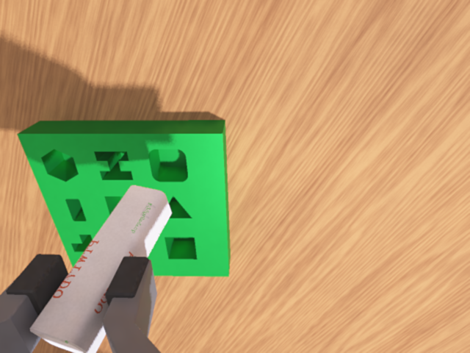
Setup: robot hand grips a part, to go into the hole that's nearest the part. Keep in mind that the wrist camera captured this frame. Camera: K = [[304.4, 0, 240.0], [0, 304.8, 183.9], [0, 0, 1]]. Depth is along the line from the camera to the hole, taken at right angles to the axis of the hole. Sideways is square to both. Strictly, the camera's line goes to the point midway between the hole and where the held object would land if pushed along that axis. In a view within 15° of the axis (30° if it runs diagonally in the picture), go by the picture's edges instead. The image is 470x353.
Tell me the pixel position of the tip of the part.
(151, 199)
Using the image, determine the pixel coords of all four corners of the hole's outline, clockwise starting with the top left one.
(147, 149), (185, 149), (189, 182), (153, 182)
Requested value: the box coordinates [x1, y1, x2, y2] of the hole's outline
[147, 149, 189, 182]
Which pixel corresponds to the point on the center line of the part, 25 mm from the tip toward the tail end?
(118, 253)
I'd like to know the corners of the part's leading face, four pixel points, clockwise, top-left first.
(130, 184), (164, 191), (171, 214), (140, 207)
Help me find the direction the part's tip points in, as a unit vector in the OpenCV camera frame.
[0.28, -0.71, 0.65]
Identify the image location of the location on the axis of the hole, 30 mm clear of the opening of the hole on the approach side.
(152, 199)
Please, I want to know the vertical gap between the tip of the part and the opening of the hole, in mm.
35.3
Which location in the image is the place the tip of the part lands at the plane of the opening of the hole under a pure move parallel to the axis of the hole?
(171, 159)
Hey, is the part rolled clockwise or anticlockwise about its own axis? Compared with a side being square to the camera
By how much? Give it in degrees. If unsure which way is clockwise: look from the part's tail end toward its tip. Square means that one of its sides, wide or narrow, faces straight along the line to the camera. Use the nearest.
32° anticlockwise
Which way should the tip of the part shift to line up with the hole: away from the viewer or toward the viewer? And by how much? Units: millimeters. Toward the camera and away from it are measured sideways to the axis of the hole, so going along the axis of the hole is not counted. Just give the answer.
3.9 mm away
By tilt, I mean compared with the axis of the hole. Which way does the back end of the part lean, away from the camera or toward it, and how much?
Away from the camera, 21 degrees.
